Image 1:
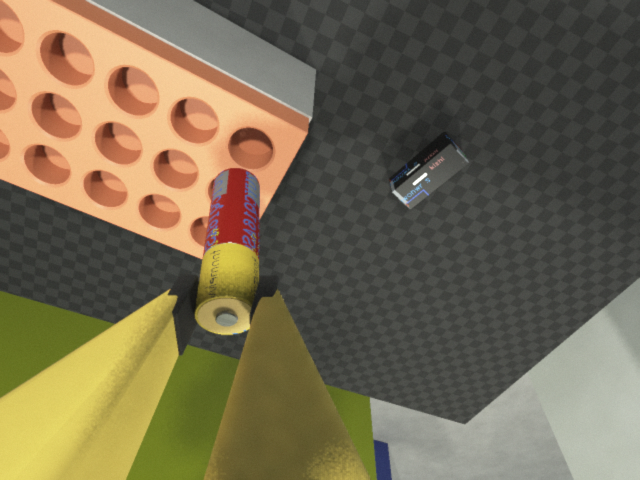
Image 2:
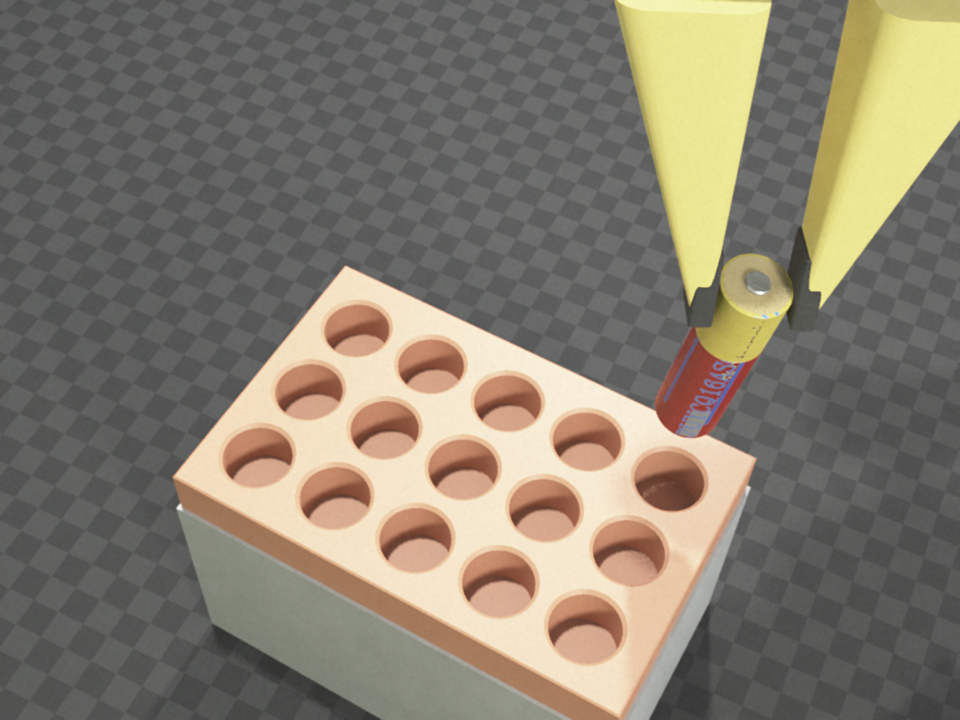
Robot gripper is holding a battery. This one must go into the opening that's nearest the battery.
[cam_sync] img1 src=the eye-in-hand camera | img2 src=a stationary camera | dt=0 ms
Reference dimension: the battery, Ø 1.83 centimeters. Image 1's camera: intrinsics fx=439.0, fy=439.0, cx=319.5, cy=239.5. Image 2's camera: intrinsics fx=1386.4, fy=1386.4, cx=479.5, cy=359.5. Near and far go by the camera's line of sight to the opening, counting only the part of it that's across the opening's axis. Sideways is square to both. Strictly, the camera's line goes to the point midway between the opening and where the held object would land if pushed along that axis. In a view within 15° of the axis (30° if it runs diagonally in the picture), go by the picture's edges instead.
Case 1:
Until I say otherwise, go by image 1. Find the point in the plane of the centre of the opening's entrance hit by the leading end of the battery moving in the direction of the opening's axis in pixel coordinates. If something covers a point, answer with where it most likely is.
(249, 148)
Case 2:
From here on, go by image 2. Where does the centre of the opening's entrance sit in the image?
(669, 478)
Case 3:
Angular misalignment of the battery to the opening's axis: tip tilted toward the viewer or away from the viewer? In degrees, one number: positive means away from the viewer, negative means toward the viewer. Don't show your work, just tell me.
4
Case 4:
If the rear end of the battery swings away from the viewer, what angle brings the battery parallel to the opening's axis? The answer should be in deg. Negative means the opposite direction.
4
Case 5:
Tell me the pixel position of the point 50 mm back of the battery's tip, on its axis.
(738, 317)
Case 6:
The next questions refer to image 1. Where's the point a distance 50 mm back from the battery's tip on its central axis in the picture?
(229, 278)
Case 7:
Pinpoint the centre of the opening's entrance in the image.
(250, 150)
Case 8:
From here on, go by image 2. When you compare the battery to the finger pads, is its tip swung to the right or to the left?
Left
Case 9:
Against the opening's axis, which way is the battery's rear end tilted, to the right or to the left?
Right
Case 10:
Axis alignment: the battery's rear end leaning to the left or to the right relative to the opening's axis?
Right
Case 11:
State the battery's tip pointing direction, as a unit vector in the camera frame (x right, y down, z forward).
[-0.13, 0.49, 0.86]
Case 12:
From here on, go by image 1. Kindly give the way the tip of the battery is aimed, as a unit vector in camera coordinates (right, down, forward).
[-0.09, -0.67, 0.73]
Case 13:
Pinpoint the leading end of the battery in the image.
(236, 186)
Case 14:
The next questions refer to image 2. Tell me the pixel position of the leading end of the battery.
(686, 409)
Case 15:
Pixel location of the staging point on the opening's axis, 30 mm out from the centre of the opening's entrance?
(684, 424)
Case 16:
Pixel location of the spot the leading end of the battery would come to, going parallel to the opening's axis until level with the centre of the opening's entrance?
(669, 476)
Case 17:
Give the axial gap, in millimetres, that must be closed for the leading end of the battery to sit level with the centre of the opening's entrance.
36 mm
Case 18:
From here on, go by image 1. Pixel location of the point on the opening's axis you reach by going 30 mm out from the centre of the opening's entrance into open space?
(239, 181)
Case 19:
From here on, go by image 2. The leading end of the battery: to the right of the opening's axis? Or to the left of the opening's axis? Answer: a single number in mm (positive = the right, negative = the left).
0
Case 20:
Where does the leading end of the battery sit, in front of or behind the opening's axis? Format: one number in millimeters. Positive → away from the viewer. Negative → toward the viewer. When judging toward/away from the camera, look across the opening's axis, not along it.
1
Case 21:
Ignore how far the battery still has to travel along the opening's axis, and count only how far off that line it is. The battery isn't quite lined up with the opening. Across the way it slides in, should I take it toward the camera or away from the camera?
toward
